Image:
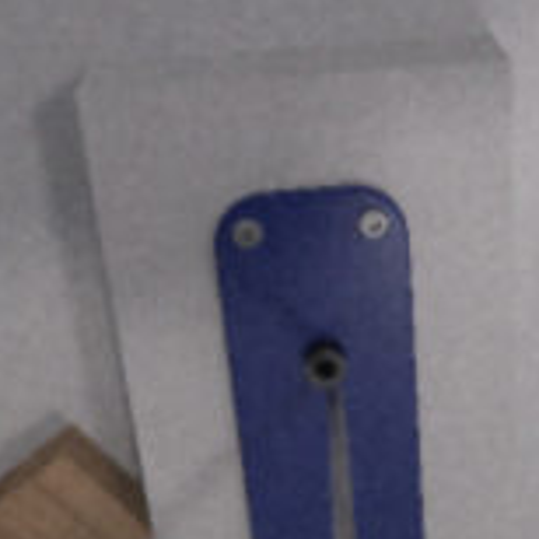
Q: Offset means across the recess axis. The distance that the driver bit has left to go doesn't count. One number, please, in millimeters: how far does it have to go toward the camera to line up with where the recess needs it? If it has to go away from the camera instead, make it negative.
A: +1.9 mm
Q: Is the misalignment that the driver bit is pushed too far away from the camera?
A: Yes
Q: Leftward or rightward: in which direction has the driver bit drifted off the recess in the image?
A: Rightward
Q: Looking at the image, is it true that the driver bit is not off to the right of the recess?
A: No
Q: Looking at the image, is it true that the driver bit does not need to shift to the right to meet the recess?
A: Yes
